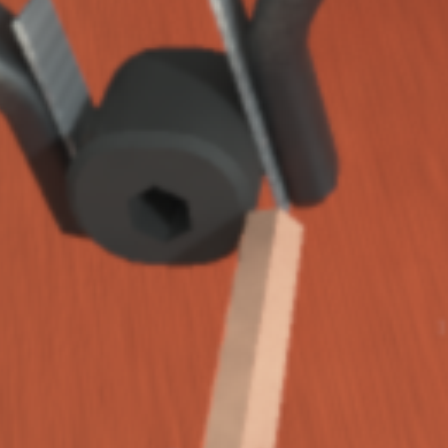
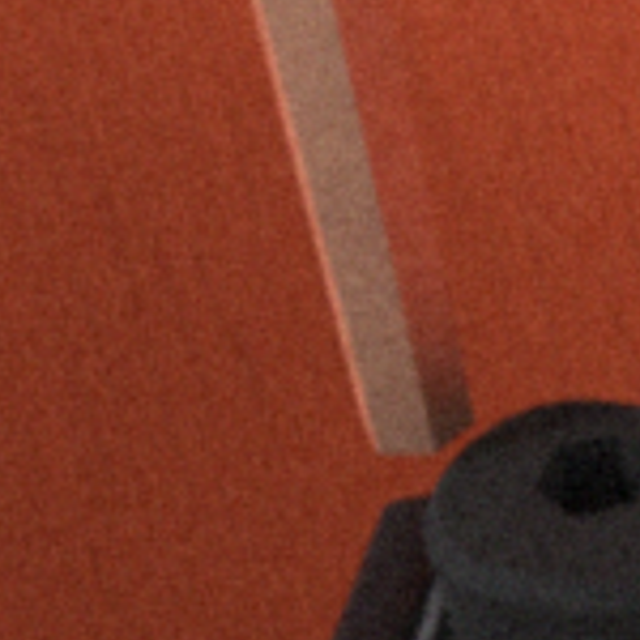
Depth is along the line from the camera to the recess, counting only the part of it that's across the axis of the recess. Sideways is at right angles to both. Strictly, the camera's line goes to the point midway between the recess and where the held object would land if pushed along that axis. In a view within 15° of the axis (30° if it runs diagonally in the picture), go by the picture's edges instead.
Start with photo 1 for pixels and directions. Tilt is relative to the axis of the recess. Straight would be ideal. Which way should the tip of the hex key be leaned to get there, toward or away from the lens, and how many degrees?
Away from the lens, 4°
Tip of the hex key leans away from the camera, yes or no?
No
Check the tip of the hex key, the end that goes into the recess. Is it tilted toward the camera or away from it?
Toward the camera
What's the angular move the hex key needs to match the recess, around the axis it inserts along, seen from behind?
18 degrees counterclockwise
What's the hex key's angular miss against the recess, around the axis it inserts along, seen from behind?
18 degrees clockwise
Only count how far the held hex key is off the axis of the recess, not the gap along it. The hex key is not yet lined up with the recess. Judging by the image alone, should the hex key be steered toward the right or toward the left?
Toward the left
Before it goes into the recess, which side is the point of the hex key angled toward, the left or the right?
It's angled toward the left.
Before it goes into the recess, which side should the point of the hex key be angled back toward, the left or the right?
It should be angled back toward the right.
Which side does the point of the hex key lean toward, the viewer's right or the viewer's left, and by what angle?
The viewer's left, 2°
